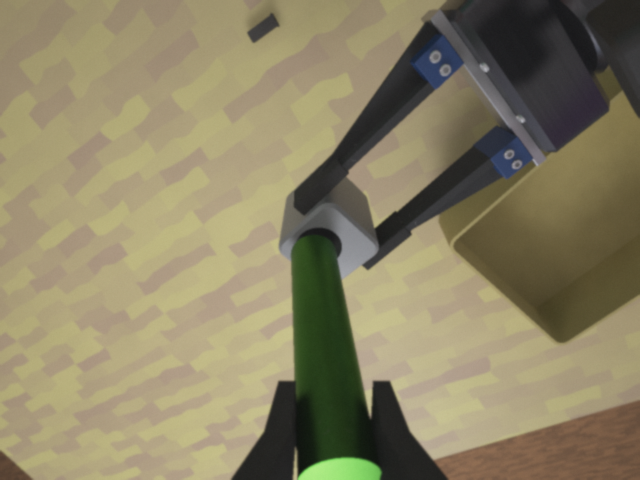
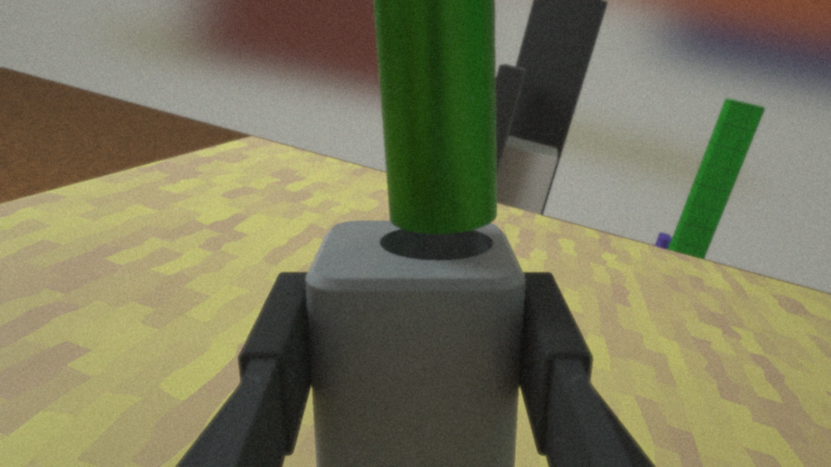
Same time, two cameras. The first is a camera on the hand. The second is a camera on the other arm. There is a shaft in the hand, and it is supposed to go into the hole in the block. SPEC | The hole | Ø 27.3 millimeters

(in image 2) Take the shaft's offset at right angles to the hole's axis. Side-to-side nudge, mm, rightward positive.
-1.5 mm
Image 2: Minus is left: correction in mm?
-1.5 mm
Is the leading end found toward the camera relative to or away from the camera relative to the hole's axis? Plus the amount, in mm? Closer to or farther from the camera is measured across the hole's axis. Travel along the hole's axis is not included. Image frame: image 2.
away, 2.7 mm
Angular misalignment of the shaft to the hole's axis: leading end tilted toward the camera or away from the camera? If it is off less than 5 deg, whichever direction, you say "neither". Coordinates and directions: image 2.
neither
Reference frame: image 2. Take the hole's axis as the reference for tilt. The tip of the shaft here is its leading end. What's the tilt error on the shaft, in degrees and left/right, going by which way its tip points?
3.1° right
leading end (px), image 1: [313, 254]
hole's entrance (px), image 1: [318, 247]
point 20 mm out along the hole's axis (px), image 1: [318, 268]
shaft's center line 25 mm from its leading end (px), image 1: [316, 281]
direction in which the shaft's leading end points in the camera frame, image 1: [-0.08, -0.54, 0.84]
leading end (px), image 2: [443, 215]
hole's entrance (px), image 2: [436, 241]
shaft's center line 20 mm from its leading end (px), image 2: [439, 133]
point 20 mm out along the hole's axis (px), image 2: [437, 158]
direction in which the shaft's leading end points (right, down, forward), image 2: [0.06, 0.94, 0.35]
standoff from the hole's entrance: 5.8 mm
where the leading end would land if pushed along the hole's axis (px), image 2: [442, 238]
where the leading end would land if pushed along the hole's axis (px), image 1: [313, 248]
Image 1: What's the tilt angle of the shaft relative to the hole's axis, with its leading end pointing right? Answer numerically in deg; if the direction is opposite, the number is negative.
-4.5
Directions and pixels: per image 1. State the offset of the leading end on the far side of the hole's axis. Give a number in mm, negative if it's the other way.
0.8
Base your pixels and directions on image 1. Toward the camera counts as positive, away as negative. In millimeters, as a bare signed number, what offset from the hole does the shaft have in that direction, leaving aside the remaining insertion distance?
-0.8
